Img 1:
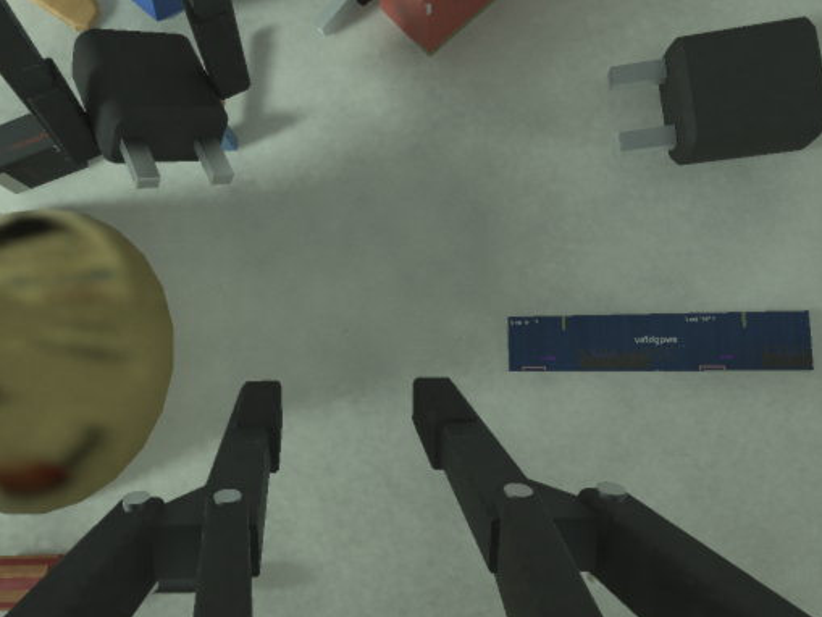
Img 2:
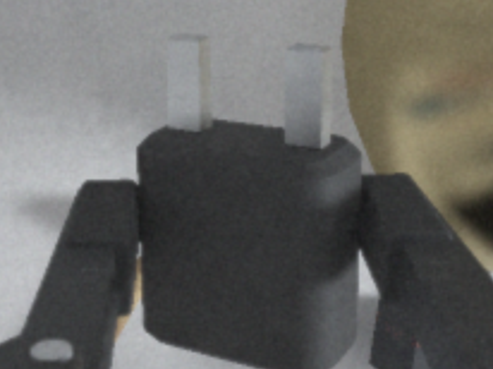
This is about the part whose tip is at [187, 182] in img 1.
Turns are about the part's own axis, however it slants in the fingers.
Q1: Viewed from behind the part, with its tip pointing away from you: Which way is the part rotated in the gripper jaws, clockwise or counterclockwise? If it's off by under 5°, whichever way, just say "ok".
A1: counterclockwise
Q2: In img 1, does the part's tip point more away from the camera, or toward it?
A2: toward
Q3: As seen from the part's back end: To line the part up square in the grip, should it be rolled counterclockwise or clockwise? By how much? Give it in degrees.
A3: 30° clockwise
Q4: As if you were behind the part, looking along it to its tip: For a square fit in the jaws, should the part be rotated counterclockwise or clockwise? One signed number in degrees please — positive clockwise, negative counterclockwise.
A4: 30
